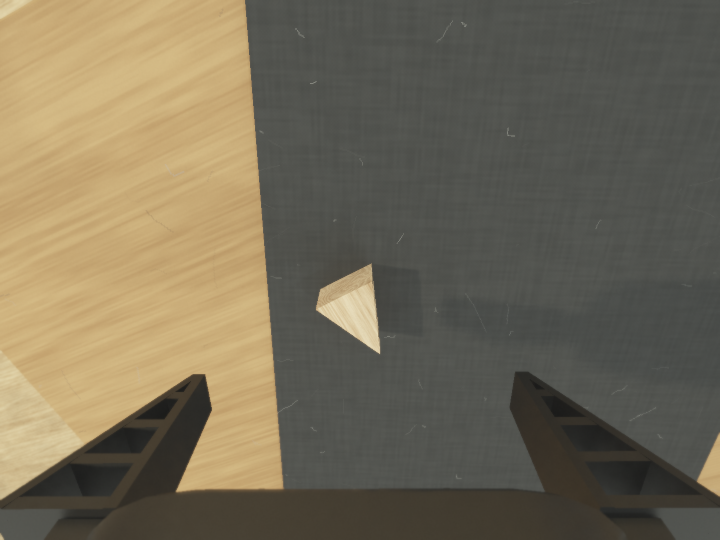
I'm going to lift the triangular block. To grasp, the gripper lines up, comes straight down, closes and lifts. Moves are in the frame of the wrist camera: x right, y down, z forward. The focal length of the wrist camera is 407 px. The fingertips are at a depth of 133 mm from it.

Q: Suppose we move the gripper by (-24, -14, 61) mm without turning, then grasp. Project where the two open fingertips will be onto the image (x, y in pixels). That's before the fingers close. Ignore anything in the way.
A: (205, 323) and (413, 321)

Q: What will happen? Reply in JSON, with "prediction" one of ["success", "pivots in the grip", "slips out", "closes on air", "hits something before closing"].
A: {"prediction": "closes on air"}

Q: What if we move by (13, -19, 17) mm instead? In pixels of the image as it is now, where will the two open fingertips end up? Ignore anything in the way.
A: (259, 327) and (529, 325)

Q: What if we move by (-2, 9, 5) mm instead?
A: (207, 414) and (499, 412)

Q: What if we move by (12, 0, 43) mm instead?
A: (273, 362) and (503, 360)
